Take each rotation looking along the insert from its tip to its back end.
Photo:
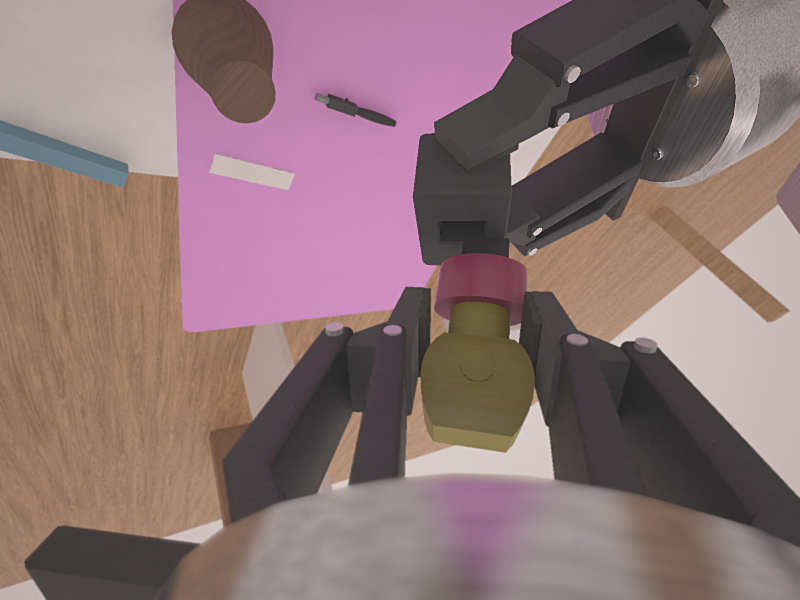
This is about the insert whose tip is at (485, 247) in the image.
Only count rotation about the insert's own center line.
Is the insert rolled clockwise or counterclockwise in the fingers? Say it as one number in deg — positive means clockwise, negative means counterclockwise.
0
